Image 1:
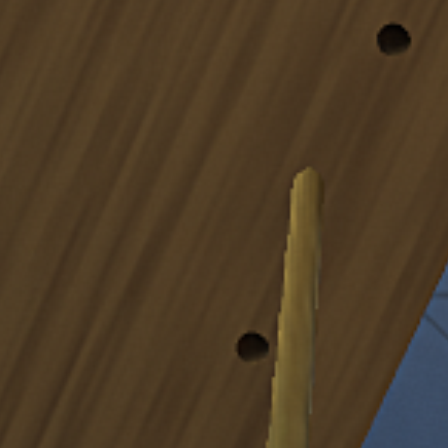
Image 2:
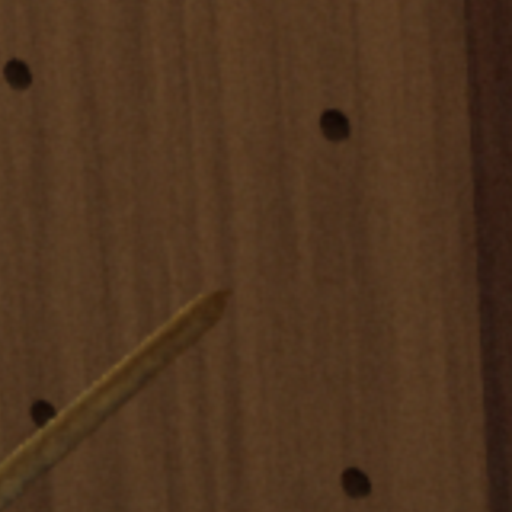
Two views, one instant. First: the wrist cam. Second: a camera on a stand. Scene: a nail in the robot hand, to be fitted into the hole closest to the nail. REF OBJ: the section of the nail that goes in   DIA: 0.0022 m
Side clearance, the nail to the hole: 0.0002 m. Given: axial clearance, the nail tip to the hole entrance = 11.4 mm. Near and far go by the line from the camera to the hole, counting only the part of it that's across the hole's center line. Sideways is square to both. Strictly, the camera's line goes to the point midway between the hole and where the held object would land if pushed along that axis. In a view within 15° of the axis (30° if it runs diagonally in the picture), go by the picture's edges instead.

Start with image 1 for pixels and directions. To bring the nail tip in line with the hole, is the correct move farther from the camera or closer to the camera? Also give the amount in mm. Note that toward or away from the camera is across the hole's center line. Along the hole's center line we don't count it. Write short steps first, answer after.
Image 1: tip at (310, 168), hole at (393, 40)
Image 2: tip at (230, 289), hole at (334, 125)
Let g be the gap along the axis, d the offset away from image 1's camera, and s the offset to the right in image 1
s ≈ -2.5 mm
In image 1 it looks 10.5 mm out along the axis: 0.29 g + 0.96 d + 0.02 s = 10.5
In image 2 it looks 11.9 mm out along the axis: 0.62 g + 0.42 d - 0.66 s = 11.9
Solving: g = 11.4 mm, d = 7.5 mm
Answer: 7.5 mm closer

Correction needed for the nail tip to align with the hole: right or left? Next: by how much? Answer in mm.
2.5 mm right

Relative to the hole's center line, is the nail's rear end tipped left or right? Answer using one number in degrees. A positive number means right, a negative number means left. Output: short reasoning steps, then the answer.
Tip at (310, 168)
30 mm back along its center line: (295, 351)
If it were straight, that would be at (242, 342)
The difference has a component of 53.1 px right
At about 17.2 px/mm, that's 53.1 / 17.2 = 3.1 mm
Its rear end leans asin(3.1 / 30) = 6° that way, so its tip points left
Answer: 6
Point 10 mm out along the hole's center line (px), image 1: (380, 79)
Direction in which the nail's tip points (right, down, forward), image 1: [0.02, -0.13, 0.99]
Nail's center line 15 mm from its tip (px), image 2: (122, 382)
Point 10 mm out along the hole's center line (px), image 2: (259, 178)
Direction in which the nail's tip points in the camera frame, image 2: [0.36, -0.17, 0.92]
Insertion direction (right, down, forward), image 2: [0.45, -0.19, 0.87]
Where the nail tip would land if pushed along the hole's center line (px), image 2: (317, 224)
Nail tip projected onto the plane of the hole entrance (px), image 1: (329, 118)
